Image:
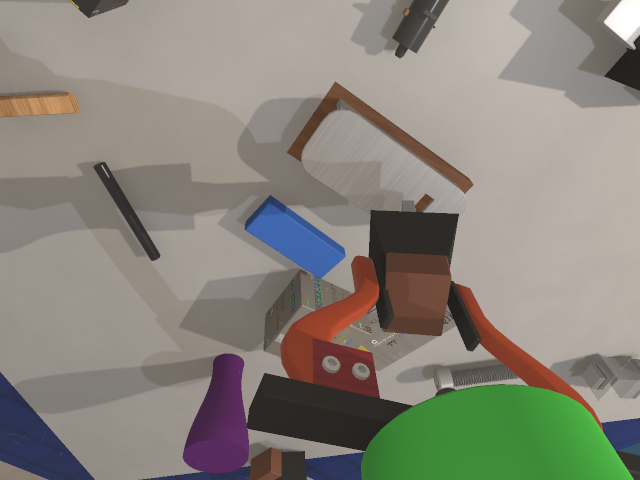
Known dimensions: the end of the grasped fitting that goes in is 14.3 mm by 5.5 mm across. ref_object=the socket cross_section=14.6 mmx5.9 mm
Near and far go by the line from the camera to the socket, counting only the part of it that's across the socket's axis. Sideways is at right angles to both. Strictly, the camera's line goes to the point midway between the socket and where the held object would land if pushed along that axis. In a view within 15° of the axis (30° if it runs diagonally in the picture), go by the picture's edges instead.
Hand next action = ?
Swing the grasped fitting's tail end 6.2° right and 3.8° farther from the camera, pivoting on its tip. Roll it 36.3° clockwise, as seen from its tail end. Move the grasped fitting 6.8 mm right and 3.2 mm farther from the camera. Then slide it straight in.
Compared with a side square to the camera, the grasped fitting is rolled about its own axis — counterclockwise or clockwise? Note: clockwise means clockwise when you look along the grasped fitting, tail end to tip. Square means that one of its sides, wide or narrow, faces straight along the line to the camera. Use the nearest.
clockwise
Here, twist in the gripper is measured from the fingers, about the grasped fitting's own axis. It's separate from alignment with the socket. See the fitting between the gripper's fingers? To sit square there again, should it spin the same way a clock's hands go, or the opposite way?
It should spin the same way as a clock's hands, by 21.6°.
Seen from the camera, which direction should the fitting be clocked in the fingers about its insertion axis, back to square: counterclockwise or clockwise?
clockwise
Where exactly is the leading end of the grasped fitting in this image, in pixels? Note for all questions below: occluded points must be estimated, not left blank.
(407, 213)
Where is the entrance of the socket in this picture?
(420, 207)
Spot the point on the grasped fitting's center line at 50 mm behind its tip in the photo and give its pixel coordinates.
(412, 272)
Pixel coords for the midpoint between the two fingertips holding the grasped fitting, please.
(411, 275)
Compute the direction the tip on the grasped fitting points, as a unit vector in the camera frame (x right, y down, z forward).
[0.14, -0.51, 0.85]
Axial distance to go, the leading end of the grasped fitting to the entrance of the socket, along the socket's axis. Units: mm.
6.3 mm
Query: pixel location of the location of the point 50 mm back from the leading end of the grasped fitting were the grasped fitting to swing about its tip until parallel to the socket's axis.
(428, 274)
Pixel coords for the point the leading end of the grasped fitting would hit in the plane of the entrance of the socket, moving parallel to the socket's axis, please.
(405, 207)
